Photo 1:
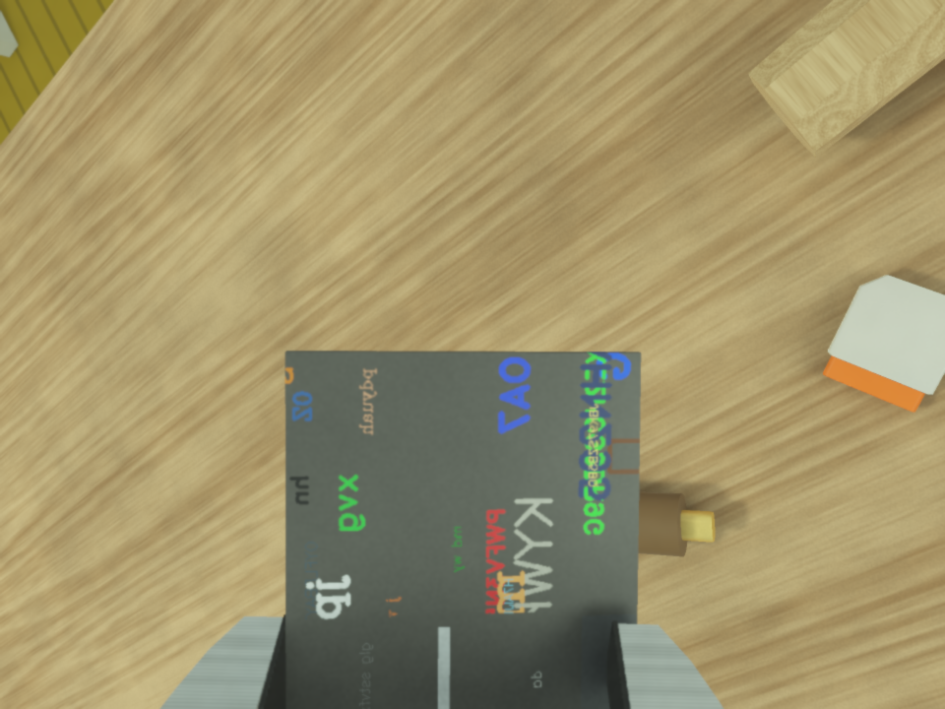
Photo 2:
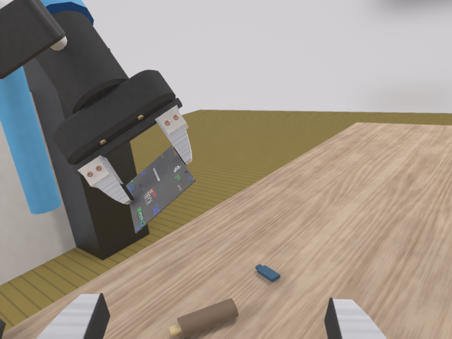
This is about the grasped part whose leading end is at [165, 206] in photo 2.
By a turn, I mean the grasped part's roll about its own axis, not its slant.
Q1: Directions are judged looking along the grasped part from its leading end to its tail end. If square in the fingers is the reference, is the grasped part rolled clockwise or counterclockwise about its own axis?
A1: Counterclockwise
